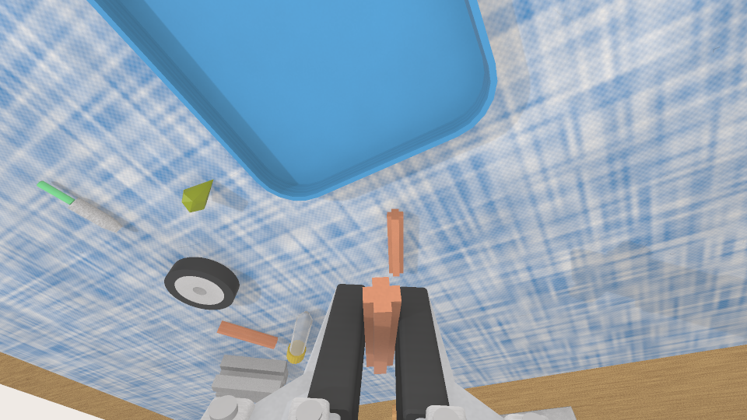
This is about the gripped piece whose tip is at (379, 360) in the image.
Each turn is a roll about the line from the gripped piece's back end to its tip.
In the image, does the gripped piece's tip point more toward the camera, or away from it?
Away

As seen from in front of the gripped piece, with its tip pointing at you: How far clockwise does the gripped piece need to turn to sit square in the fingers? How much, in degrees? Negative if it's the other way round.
-6
